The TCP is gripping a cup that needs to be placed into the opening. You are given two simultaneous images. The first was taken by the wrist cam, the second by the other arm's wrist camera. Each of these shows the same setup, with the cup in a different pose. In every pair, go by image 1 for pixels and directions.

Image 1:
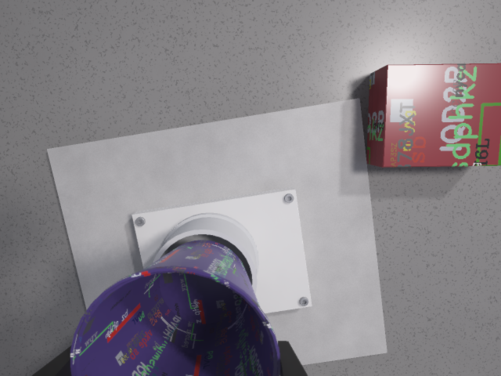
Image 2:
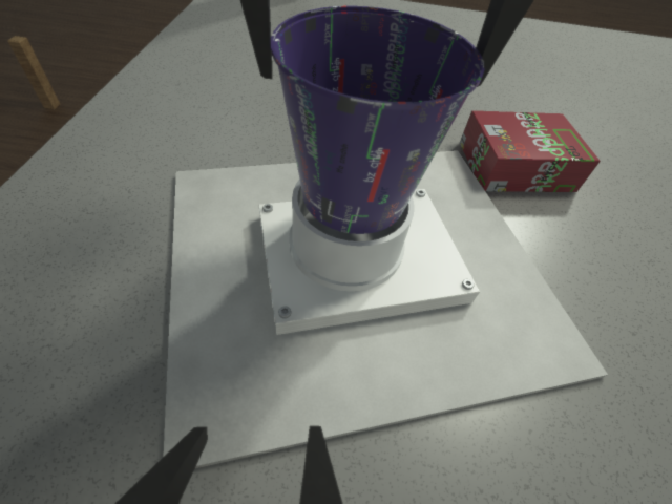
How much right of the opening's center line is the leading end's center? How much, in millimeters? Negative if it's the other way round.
0.0
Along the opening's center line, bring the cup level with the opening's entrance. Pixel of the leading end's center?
(203, 281)
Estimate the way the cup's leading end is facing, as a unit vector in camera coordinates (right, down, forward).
[0.00, -0.15, 0.99]

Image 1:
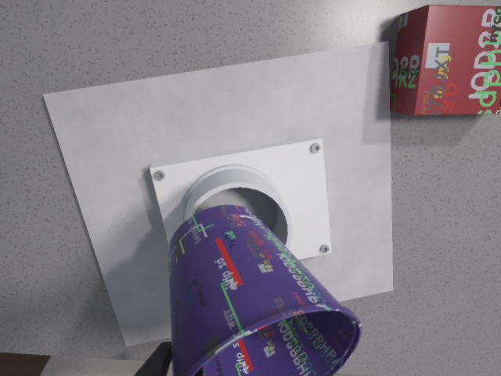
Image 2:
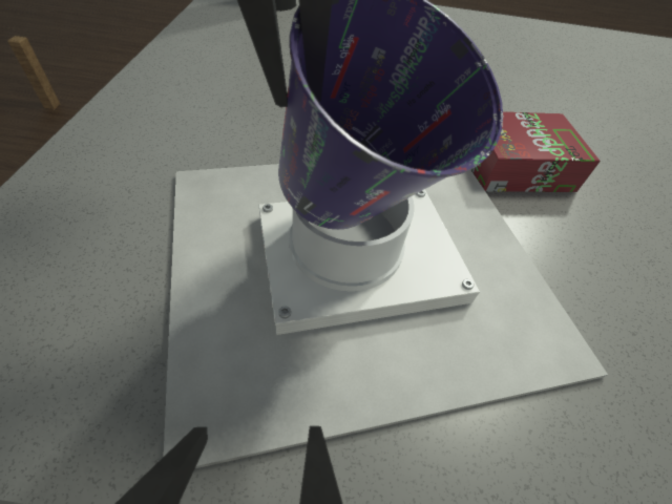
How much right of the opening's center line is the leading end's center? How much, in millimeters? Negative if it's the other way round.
-13.2
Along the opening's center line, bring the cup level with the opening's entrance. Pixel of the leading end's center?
(216, 234)
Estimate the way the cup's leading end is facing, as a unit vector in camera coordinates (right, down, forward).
[-0.37, -0.56, 0.74]

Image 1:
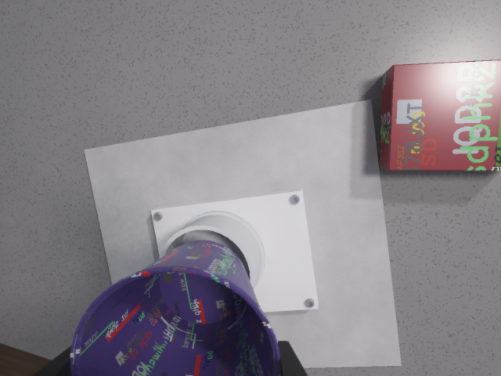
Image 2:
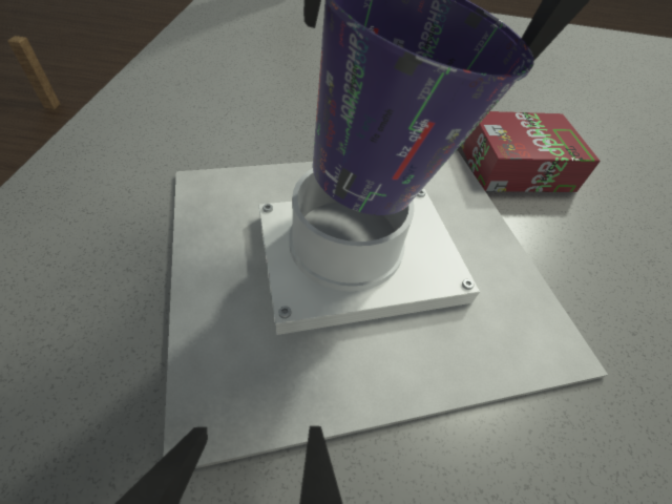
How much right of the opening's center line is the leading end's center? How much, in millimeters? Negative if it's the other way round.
3.8
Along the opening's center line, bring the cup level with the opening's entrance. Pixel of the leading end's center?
(210, 273)
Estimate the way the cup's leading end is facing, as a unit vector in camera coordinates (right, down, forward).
[0.00, -0.15, 0.99]
